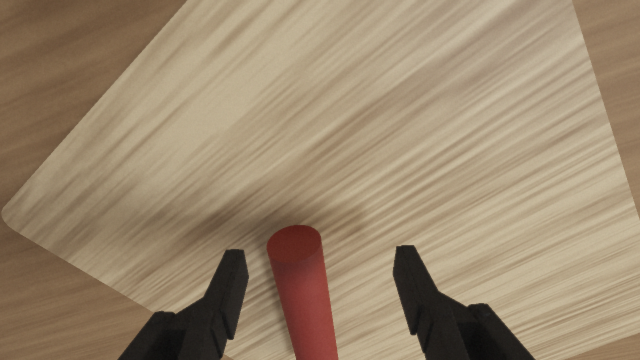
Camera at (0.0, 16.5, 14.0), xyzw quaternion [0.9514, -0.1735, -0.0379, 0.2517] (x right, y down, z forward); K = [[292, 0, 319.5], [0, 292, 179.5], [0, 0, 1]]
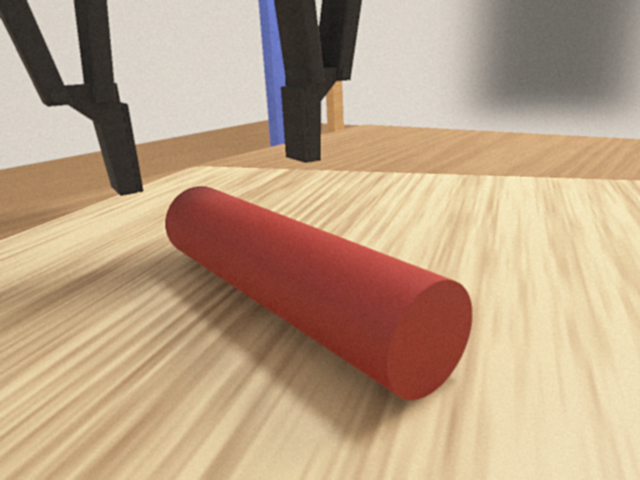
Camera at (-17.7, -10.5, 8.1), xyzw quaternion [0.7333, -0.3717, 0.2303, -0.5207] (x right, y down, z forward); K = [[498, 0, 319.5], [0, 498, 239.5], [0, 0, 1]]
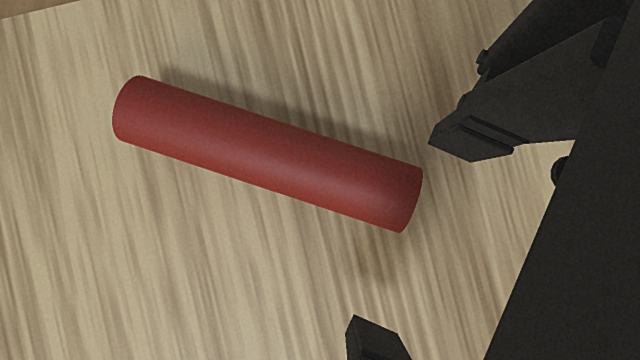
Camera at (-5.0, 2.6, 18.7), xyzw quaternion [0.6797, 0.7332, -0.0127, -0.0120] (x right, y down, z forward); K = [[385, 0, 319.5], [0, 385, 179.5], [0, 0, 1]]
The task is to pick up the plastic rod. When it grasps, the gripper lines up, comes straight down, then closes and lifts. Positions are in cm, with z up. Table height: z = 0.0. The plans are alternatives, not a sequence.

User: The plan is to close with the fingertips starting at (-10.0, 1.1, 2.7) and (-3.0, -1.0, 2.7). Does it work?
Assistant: No

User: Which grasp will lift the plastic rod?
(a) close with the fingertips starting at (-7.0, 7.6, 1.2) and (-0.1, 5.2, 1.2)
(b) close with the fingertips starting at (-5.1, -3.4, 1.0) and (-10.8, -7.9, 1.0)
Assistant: (a)

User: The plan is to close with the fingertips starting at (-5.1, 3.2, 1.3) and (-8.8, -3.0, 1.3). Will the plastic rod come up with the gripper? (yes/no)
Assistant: no

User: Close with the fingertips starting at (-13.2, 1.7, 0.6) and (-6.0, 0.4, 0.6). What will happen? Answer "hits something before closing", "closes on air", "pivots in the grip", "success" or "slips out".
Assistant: hits something before closing

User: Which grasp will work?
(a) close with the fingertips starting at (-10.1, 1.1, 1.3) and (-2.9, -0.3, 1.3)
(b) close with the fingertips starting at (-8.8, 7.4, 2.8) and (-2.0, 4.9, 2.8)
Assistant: (a)

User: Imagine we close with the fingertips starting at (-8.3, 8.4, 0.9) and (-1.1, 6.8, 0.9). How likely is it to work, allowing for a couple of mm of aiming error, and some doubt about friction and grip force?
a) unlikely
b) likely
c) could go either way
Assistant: c

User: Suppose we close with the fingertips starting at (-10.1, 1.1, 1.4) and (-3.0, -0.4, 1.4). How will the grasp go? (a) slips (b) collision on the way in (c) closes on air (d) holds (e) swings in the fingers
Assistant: d
